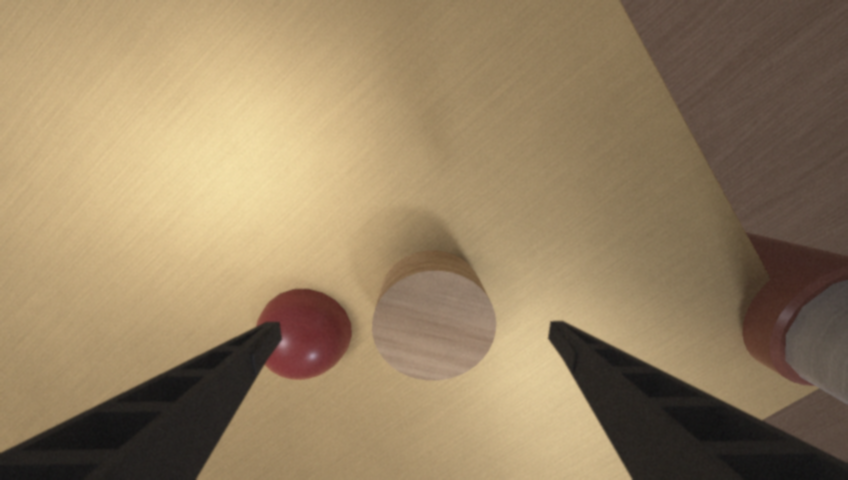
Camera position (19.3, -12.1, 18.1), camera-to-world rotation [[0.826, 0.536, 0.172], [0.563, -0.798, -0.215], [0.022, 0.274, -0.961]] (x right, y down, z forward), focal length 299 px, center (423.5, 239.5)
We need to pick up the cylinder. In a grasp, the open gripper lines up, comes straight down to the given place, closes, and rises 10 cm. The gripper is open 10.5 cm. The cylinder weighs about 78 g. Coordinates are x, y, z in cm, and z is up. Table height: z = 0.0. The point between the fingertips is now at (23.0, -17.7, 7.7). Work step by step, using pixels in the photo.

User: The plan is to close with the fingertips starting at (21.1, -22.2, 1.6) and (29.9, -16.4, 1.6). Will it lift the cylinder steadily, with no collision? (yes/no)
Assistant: Open fingertips: (349, 313) and (519, 313)
Their height above the table: 1.6 cm
Way in: clear.
The fingers overlap it by 1.9 cm from their tips.
Width at the pads: 6.8 cm
Once gripped, the pads press on it head-on.
Weight: about 78 g
Center of mass: (432, 312), 0.1 cm horizontally from the middle of where it's gripped
The pads can hold that.
Answer: yes
